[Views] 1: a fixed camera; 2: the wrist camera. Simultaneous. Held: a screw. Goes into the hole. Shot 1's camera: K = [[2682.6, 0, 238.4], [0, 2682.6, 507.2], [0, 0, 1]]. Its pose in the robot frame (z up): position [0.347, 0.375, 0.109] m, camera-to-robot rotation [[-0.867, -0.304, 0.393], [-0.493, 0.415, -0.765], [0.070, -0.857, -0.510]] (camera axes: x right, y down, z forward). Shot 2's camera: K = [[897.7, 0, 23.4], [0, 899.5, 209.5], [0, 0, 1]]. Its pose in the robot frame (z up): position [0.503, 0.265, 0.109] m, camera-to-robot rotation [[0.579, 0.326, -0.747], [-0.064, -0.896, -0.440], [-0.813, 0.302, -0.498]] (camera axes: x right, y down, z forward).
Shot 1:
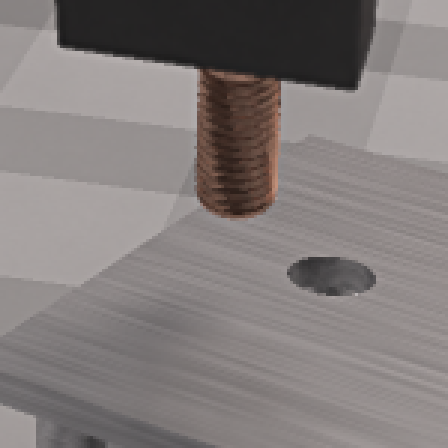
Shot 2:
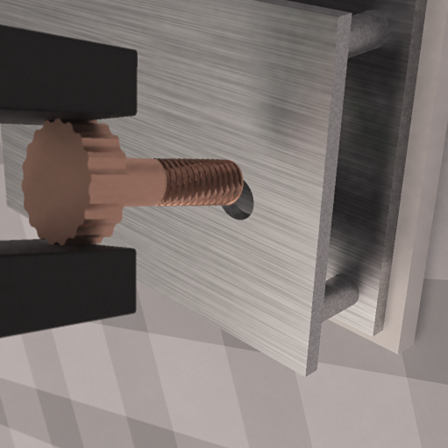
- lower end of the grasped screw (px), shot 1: (236, 194)
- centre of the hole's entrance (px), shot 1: (331, 275)
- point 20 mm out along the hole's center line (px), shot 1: (356, 22)
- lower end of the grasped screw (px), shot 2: (228, 182)
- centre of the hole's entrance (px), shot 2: (235, 197)
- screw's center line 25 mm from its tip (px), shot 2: (66, 182)
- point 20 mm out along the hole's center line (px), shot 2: (127, 242)
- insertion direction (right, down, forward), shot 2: [0.81, -0.30, 0.50]
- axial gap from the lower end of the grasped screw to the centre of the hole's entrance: 7.4 mm
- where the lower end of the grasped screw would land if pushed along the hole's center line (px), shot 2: (267, 166)
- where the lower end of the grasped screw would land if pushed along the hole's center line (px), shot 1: (229, 286)
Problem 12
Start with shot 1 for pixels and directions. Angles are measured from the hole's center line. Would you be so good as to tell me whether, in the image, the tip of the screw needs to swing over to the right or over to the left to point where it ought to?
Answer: It needs to swing 2° over to the left.
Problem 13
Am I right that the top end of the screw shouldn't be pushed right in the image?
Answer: No
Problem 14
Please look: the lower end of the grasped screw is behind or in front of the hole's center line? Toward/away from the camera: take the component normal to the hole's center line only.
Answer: in front
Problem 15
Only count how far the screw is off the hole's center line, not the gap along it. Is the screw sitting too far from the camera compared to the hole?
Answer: No
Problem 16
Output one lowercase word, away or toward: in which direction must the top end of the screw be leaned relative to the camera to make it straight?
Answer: away
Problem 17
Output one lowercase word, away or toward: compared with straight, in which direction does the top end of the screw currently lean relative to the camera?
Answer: toward
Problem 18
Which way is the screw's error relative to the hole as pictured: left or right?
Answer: Left
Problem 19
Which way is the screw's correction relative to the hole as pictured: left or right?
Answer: Right
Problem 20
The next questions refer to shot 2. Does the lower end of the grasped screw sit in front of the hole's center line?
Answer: yes
